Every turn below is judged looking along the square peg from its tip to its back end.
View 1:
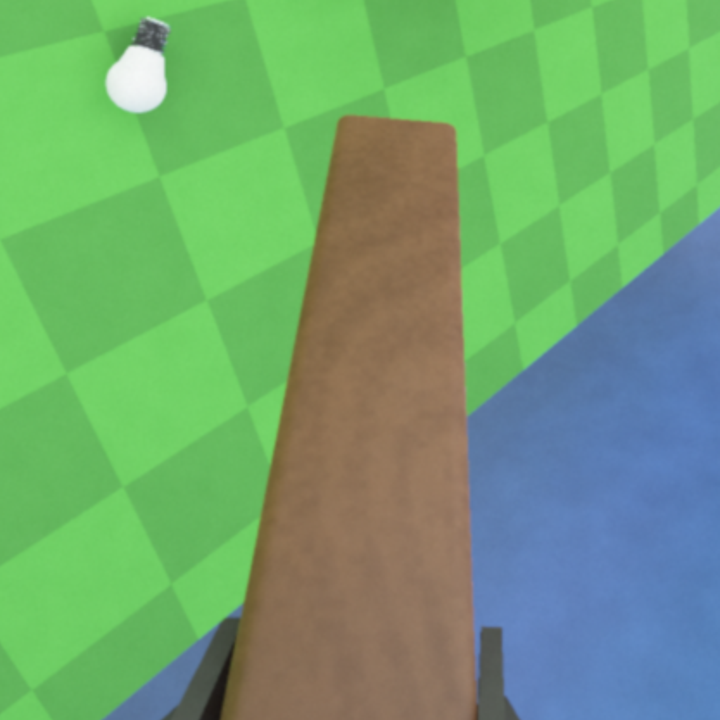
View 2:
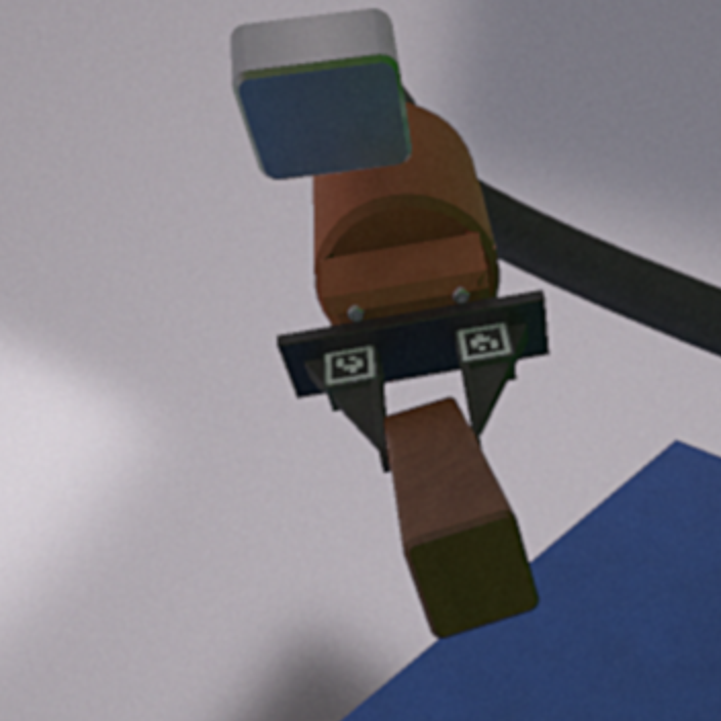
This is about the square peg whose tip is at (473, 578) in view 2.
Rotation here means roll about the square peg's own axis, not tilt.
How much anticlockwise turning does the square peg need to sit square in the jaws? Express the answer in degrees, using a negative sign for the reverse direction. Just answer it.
-6
